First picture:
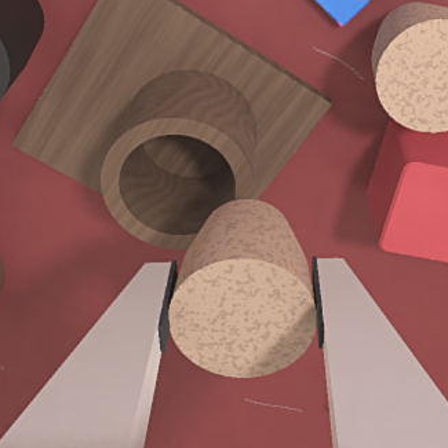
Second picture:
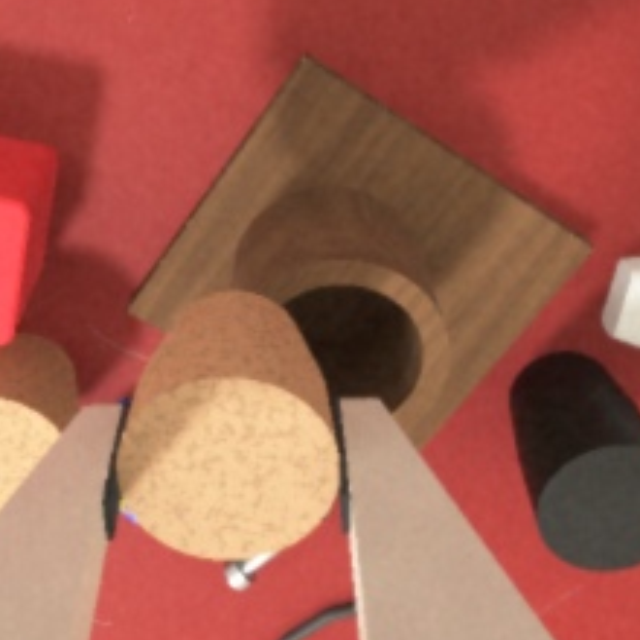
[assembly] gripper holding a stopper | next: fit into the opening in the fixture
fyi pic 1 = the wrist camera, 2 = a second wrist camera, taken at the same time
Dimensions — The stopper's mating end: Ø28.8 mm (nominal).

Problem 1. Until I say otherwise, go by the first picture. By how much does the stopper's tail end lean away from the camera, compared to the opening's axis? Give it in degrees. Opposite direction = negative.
-1.3
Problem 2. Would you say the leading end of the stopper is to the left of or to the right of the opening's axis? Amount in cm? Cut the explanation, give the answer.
1.9 cm right
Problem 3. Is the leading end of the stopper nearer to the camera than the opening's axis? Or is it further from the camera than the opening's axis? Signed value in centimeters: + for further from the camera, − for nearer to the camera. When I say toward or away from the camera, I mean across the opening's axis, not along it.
0.5
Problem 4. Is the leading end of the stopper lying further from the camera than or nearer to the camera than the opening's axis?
further
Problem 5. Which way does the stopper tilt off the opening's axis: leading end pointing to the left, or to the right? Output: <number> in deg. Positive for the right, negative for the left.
-0.3
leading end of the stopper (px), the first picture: (247, 237)
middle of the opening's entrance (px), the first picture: (177, 186)
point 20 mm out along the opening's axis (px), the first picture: (165, 232)
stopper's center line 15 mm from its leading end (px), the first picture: (245, 275)
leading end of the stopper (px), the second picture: (234, 349)
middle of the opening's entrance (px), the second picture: (339, 359)
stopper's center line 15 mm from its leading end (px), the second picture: (231, 405)
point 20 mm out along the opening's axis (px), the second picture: (348, 430)
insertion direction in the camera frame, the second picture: [-0.02, -0.35, 0.94]
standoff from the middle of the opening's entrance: 1.0 cm
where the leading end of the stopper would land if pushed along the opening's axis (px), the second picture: (236, 318)
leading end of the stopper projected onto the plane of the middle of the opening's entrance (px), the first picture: (248, 214)
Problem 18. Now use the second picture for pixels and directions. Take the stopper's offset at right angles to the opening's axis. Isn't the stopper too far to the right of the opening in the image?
No
